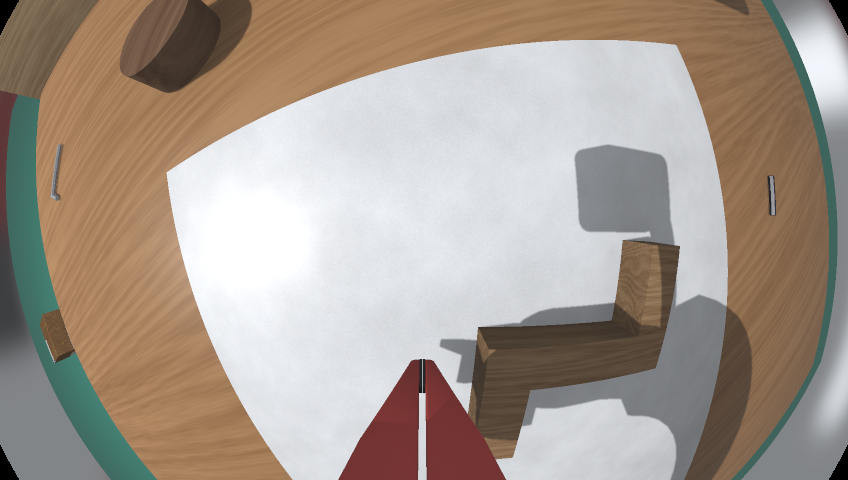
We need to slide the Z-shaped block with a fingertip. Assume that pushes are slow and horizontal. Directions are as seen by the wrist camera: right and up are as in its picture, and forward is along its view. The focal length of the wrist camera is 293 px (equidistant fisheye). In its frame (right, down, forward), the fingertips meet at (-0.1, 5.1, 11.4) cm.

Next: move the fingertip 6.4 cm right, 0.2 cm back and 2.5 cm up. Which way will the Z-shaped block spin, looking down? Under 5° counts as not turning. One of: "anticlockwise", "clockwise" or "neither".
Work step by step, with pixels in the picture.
The push goes from (422, 362) to (573, 299).
In the picture, it goes mostly right.
The center of mass is at (577, 352). Projected to the push's height, it's at (582, 357).
The push's line passes above the center of mass.
Pushing right, above the center of mass, turns it clockwise.
Answer: clockwise
